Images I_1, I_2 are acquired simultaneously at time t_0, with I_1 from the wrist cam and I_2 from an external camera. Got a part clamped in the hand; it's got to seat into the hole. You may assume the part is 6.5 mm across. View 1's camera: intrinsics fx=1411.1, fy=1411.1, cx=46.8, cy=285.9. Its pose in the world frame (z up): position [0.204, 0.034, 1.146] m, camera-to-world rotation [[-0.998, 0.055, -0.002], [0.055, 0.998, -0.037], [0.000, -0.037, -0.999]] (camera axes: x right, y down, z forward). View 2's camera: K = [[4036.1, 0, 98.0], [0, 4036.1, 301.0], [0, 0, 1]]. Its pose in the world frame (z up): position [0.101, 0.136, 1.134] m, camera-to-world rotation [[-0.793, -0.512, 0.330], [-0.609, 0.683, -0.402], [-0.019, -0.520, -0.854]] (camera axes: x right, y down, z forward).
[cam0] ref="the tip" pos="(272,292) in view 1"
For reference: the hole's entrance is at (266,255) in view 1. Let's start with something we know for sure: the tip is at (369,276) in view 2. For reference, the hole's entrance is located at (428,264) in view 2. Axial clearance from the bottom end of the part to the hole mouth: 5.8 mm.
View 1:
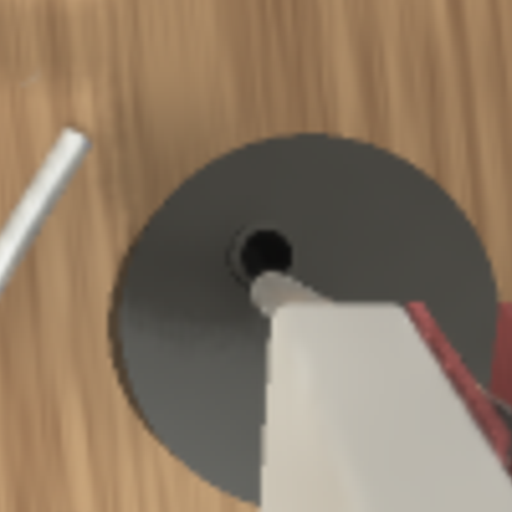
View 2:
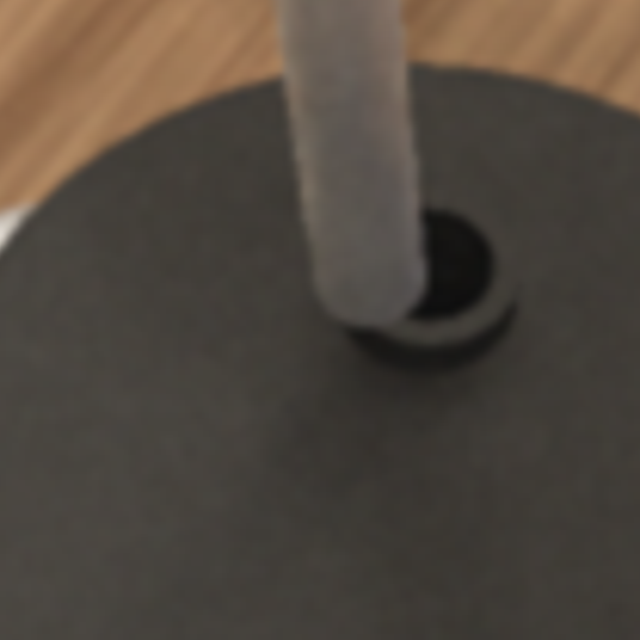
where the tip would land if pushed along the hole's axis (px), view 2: (366,327)
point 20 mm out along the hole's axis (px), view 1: (288,247)
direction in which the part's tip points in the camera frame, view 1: [0.00, -0.10, 0.99]
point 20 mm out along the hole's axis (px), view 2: (445,79)
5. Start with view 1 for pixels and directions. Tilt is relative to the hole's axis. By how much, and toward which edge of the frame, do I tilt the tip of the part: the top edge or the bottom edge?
8° toward the bottom edge
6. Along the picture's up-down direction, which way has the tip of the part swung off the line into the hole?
Upward
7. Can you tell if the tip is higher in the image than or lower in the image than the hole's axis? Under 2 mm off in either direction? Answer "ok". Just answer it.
lower
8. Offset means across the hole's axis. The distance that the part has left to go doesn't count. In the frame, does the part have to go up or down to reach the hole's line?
It has to go up in the frame.
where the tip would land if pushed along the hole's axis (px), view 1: (266,293)
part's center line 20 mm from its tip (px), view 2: (350,120)
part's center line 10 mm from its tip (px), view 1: (282,299)
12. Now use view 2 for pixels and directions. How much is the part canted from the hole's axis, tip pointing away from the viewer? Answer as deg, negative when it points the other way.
6
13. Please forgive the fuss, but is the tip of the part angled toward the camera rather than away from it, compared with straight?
No
